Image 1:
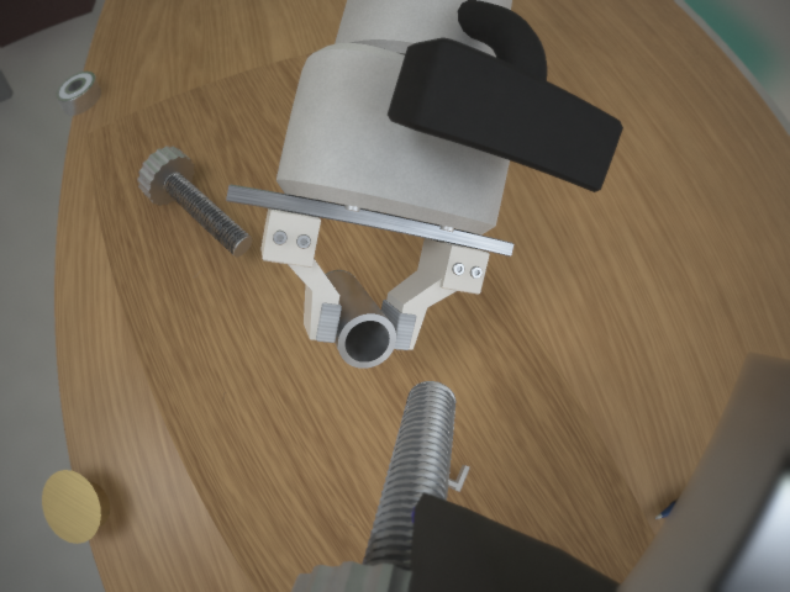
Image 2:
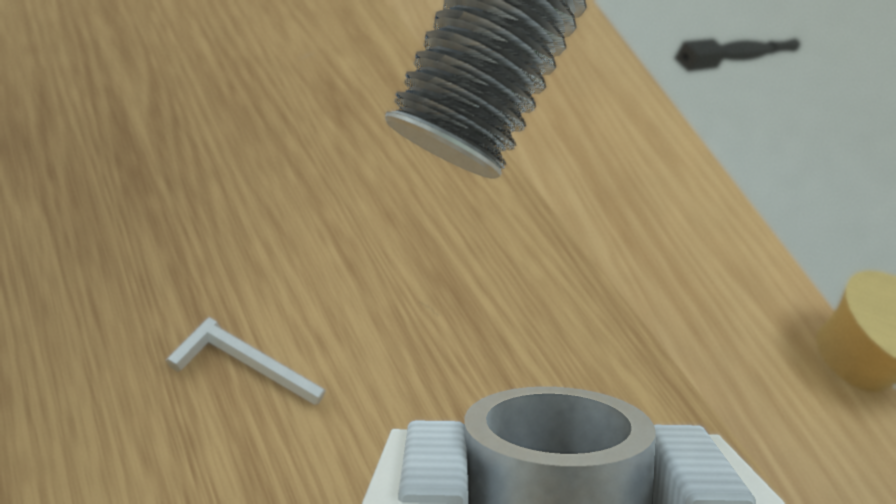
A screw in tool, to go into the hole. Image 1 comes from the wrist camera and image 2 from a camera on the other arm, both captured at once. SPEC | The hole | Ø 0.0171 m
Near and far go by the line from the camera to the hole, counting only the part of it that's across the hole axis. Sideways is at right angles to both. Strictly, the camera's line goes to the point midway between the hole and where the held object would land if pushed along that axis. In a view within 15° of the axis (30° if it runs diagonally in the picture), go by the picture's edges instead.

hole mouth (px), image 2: [557, 420]
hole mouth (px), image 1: [367, 341]
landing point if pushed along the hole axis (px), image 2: [444, 406]
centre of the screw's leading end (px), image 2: [440, 150]
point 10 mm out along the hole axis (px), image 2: [558, 339]
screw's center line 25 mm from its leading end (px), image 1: [422, 451]
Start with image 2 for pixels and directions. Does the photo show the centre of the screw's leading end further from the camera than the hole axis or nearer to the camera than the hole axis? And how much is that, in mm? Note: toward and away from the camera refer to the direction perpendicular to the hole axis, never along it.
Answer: 3 mm further
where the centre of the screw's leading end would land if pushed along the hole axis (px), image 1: [398, 354]
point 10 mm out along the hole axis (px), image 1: [375, 354]
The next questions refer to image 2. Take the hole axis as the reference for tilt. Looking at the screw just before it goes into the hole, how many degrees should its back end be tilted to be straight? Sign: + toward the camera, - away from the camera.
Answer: +10°
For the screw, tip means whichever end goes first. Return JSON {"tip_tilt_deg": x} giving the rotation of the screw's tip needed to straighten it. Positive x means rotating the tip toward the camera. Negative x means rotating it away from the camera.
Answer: {"tip_tilt_deg": -10}
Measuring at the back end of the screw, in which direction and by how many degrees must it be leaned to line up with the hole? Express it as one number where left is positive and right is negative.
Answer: +27°
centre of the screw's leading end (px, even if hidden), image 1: [431, 400]
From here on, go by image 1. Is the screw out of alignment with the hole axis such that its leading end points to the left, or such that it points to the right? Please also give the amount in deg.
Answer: 25° right
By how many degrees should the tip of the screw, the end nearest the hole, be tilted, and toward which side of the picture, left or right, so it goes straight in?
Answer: 25° to the left
